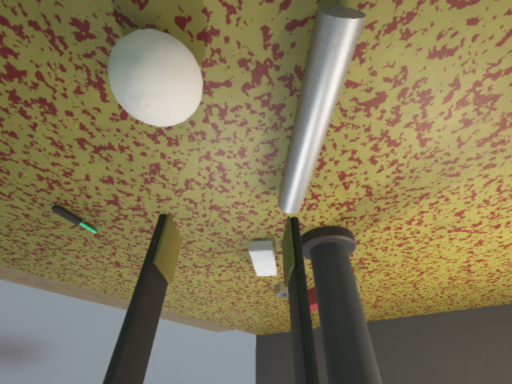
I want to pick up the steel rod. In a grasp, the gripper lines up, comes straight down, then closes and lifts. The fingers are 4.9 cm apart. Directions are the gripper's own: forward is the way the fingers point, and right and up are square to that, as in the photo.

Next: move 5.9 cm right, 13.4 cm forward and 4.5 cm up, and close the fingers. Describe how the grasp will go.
It swings in the fingers, since they grip too far from its center of mass.

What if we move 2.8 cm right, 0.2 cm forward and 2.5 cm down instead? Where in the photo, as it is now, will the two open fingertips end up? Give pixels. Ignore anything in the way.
(240, 251) and (330, 253)

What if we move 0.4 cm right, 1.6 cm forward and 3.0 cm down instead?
(201, 232) and (283, 234)

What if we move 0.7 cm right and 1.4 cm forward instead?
(197, 204) and (295, 206)

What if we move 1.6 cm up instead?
(168, 207) and (288, 210)
